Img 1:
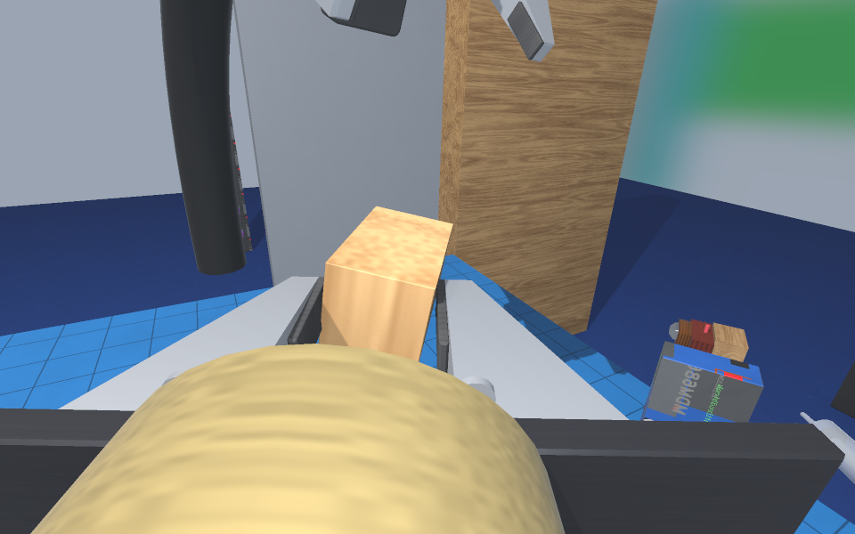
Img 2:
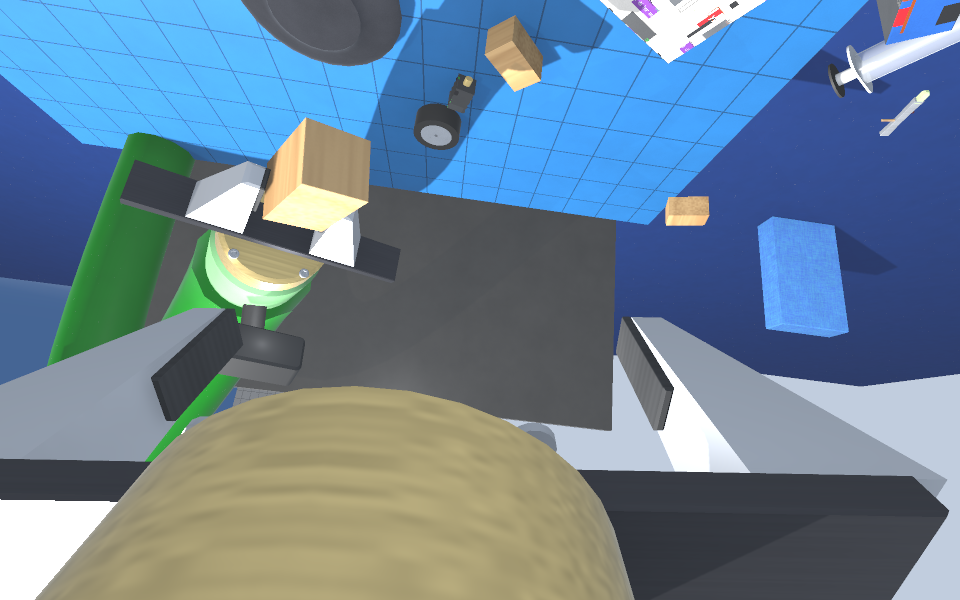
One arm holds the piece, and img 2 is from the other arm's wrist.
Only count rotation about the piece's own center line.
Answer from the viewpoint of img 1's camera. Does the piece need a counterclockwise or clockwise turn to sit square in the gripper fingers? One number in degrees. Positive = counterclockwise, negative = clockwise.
10
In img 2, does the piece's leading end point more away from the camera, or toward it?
toward
